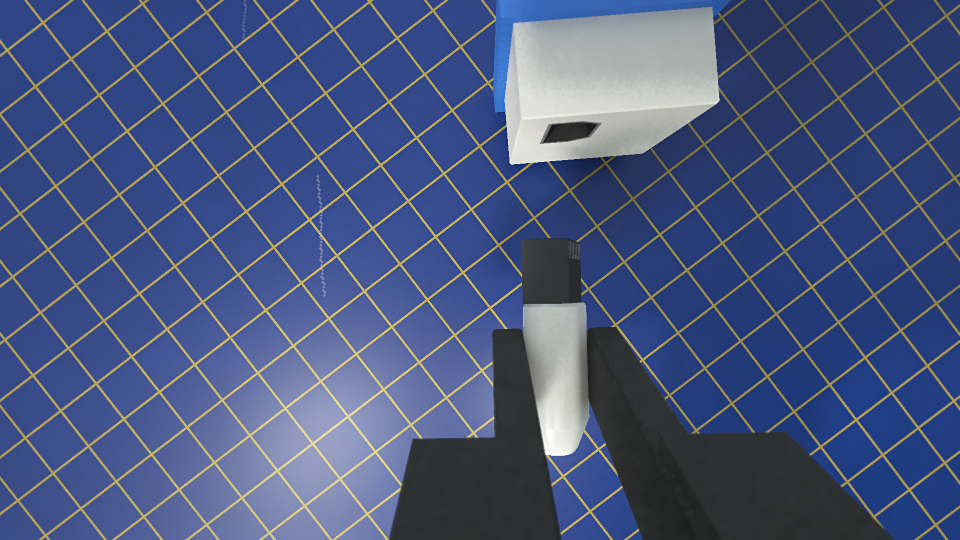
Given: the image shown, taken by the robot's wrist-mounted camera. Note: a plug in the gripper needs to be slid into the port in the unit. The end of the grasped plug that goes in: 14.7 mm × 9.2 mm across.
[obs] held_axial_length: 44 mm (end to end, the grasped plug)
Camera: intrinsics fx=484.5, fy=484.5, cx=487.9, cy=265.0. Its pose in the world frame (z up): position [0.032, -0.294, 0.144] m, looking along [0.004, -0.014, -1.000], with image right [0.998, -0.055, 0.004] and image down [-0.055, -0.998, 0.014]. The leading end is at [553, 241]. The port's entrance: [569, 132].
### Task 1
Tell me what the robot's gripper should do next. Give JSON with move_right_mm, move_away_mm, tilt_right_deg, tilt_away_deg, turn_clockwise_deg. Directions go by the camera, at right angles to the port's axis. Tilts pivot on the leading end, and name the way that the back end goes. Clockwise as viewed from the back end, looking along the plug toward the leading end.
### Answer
{"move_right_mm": 5.3, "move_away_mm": -2.0, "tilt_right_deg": 3, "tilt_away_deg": 5, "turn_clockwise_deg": 25}

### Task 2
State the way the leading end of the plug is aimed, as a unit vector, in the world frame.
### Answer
[0.04, 1.00, -0.07]

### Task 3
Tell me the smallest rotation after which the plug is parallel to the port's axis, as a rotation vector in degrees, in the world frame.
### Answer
[4, 0, 4]

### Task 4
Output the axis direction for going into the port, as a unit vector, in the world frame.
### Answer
[-0.03, 1.00, 0.00]
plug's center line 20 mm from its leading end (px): [555, 333]
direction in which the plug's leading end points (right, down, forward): [-0.02, -1.00, 0.06]
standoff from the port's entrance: 22.6 mm
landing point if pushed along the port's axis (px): [544, 137]
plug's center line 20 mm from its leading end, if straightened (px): [560, 332]
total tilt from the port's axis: 6°
